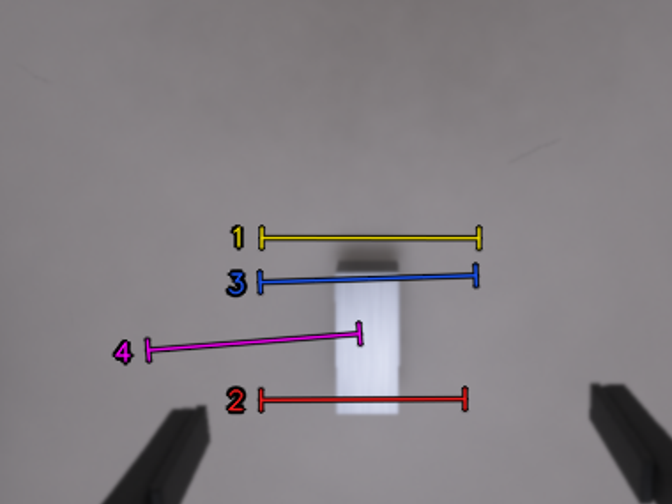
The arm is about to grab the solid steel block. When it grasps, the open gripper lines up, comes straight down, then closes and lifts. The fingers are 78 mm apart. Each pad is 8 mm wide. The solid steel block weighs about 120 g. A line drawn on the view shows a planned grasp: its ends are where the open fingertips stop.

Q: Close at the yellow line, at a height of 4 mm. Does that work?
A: No
